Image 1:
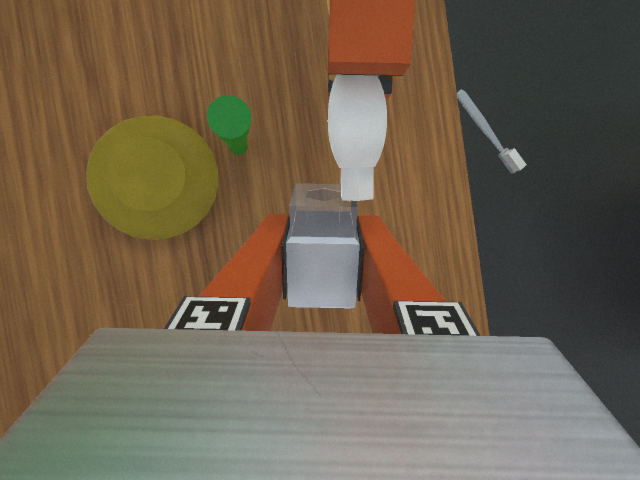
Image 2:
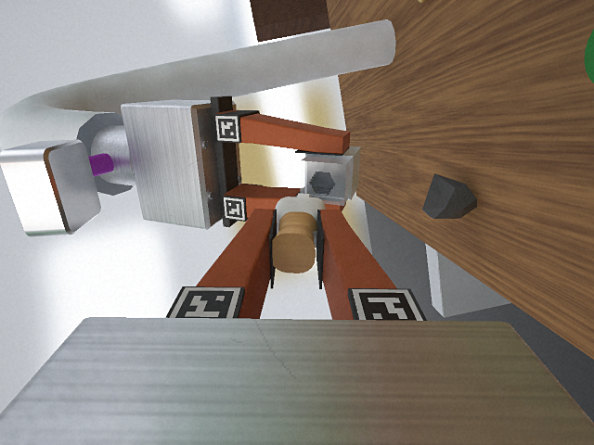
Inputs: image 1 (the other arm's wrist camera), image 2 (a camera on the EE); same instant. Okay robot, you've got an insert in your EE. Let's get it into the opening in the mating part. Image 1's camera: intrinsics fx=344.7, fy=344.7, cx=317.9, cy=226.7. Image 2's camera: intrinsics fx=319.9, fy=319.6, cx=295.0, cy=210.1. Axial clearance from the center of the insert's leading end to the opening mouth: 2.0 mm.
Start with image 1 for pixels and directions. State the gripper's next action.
Tilt the insert's rear end 4° to the right and 14° nearer to the camera, pivoting on its tip. Move the insert 13 mm to the left and 10 mm further from the camera. Then push it straight in.
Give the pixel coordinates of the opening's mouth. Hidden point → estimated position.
[323, 194]
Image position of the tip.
[356, 198]
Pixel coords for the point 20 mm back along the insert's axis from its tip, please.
[355, 141]
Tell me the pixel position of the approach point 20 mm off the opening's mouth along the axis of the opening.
[324, 142]
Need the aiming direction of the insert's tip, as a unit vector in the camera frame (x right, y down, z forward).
[0.04, 0.98, 0.19]
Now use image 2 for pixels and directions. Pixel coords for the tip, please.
[303, 202]
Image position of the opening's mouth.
[322, 183]
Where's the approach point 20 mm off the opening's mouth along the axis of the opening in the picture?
[312, 194]
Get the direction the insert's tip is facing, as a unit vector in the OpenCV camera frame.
[0.09, -0.32, 0.94]
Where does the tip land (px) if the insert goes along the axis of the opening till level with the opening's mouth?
[304, 201]
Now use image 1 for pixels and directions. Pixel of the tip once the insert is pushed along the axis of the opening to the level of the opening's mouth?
[356, 204]
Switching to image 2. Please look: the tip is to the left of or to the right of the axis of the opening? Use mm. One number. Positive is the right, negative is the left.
-10
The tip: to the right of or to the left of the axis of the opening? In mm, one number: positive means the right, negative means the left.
-10
